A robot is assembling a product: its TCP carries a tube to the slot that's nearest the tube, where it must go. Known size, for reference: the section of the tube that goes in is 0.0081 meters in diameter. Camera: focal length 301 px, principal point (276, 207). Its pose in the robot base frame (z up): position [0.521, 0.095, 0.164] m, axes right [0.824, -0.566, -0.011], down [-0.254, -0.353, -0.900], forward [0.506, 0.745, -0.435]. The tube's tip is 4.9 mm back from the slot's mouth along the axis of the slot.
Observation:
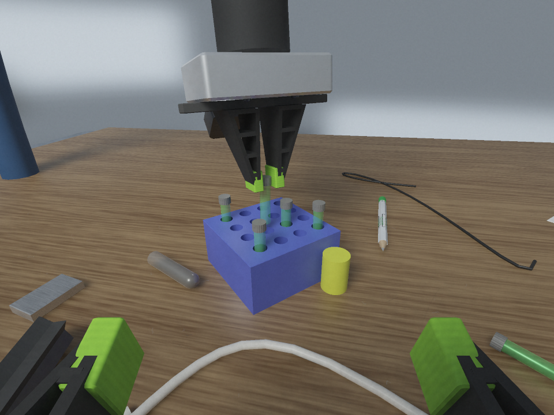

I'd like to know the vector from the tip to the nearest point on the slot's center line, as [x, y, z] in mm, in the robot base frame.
[-0.3, -3.8, 0.0]
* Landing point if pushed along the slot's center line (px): (265, 228)
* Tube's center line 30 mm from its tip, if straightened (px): (264, 188)
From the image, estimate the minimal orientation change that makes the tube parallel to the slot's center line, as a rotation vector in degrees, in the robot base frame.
[4, -4, 0]
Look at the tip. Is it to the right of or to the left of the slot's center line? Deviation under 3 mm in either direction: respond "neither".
neither
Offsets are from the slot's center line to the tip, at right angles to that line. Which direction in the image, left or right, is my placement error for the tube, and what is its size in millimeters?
Left, 1.7 mm
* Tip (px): (265, 222)
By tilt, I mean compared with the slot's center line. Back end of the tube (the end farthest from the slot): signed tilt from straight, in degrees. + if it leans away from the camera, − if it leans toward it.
5.2°
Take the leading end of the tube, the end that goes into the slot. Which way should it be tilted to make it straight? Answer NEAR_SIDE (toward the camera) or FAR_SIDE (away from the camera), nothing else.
FAR_SIDE
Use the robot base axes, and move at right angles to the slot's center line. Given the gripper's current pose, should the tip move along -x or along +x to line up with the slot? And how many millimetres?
-x, 0.3 mm
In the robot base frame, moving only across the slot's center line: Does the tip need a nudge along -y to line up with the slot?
Yes
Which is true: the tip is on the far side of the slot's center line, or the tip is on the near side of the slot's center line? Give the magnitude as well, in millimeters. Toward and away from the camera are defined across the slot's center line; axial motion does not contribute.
Far side, 3.4 mm
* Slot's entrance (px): (267, 230)
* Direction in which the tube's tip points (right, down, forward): [-0.01, 0.94, 0.35]
